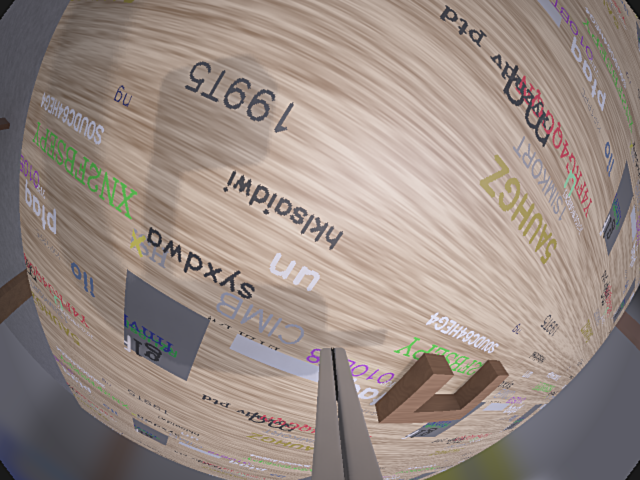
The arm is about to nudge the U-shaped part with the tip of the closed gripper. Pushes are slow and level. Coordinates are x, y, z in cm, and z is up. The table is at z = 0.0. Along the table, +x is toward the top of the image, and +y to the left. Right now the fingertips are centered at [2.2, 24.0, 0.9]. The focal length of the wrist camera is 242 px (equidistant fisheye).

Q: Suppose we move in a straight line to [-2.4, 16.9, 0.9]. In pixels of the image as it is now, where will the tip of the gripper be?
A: [437, 384]

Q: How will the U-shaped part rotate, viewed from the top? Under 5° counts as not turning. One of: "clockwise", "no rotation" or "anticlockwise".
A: clockwise

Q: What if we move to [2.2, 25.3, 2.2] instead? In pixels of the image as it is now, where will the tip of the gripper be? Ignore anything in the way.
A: [304, 372]
